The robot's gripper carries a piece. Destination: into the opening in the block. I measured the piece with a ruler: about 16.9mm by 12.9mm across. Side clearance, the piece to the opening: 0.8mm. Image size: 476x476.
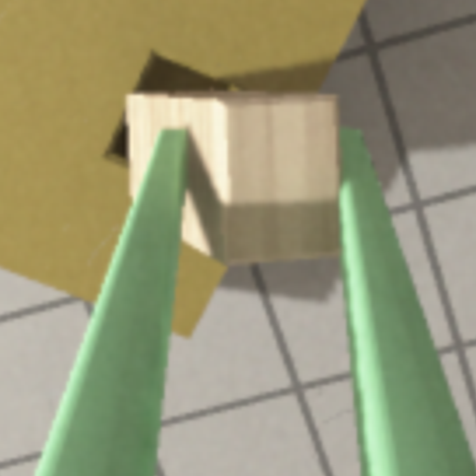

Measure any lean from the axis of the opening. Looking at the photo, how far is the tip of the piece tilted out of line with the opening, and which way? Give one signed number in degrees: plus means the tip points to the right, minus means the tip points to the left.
-10°

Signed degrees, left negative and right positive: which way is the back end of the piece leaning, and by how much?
+10°

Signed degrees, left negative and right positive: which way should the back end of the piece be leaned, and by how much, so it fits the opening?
-10°

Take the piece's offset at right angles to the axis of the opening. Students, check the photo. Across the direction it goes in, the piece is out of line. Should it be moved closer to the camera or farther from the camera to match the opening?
Closer

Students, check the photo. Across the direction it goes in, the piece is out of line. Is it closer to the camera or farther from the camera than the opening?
Farther

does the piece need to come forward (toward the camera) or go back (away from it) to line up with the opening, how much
forward, 1.1 mm

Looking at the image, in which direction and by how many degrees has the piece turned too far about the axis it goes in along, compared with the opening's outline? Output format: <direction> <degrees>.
counterclockwise 24

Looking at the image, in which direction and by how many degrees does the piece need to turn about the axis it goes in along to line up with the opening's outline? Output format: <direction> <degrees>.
clockwise 24

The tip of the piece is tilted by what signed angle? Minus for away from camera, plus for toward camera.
-24°

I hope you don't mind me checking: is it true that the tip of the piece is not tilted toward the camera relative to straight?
Yes
